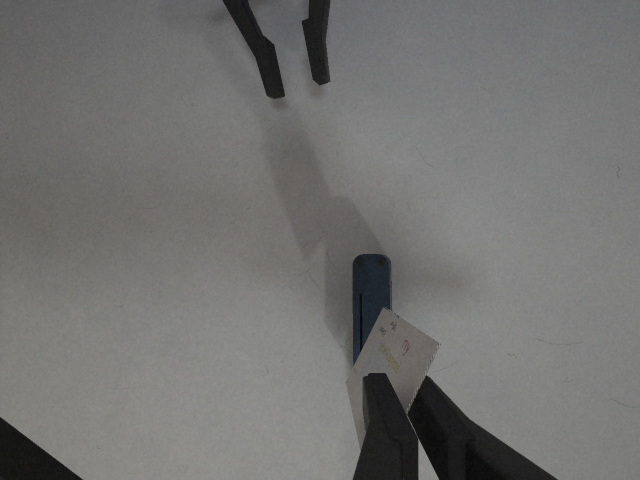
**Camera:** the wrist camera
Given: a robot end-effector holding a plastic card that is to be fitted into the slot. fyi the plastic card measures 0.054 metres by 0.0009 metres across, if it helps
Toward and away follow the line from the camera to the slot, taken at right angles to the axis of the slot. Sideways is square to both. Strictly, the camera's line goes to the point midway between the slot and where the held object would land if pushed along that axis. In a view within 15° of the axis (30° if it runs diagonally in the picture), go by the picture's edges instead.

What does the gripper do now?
Tilt the plastic card's back end 14 degrees left and 8 degrees away from the camera, pivoting on its tip. Roll it 28 degrees counterclockwise, as seen from its back end. Shift the plastic card 5.5 mm left. Then guide it straight in.

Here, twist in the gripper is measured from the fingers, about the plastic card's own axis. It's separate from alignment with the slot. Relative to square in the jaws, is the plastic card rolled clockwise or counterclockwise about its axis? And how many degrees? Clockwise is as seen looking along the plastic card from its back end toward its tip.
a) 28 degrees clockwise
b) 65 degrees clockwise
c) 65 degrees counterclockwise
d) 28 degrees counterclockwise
a
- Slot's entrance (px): [361, 332]
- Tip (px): [365, 343]
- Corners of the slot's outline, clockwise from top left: [359, 294], [361, 294], [362, 371], [360, 371]
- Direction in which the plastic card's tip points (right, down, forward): [0.00, 0.08, 1.00]
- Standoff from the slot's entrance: 16.5 mm
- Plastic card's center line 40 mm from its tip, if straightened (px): [355, 367]
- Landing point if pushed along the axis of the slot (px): [368, 336]
